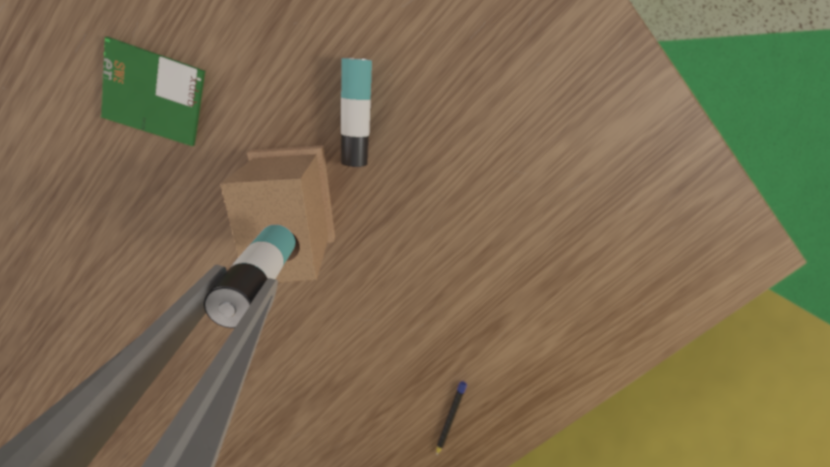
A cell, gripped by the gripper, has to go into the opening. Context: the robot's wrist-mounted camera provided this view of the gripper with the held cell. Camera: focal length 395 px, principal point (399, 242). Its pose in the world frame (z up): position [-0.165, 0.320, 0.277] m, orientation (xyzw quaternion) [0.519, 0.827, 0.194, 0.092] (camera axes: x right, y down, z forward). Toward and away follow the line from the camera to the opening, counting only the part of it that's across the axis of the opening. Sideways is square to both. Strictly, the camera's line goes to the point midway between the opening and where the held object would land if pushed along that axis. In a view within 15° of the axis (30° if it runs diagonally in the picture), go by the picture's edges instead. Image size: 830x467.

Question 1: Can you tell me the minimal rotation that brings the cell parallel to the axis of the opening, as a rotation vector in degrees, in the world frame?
[-3, 0, 0]

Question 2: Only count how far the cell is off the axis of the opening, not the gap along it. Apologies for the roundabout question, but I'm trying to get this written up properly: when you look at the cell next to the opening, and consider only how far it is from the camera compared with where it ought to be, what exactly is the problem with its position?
It's too close to the camera

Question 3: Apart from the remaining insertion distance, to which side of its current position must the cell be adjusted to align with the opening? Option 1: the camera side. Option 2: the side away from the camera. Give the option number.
2

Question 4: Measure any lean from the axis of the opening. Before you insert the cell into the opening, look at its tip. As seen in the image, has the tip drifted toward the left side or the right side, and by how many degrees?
The right side, 3 degrees

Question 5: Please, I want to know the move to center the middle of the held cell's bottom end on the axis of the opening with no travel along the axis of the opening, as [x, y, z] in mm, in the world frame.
[9.6, 2.3, 0.0]

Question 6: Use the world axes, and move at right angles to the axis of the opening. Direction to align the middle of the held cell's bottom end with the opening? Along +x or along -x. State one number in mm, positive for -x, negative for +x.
-9.6

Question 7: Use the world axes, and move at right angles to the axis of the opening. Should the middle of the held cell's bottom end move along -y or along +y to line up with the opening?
+y

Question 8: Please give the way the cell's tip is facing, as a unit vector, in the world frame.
[0.00, 0.06, -1.00]

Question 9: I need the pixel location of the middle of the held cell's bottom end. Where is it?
(277, 240)

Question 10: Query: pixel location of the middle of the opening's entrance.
(281, 245)

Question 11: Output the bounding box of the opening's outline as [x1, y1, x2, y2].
[263, 228, 300, 261]

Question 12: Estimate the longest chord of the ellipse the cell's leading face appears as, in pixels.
36 px

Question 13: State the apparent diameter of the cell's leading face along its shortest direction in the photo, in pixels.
31 px

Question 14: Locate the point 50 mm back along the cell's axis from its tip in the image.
(242, 288)

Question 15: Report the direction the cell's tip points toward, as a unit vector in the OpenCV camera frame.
[0.00, -0.39, 0.92]

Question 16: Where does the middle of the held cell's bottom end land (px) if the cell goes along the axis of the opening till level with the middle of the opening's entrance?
(283, 229)

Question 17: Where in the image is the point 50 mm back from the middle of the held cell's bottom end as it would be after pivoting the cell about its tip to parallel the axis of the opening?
(249, 291)

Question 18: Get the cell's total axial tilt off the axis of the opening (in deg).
3°
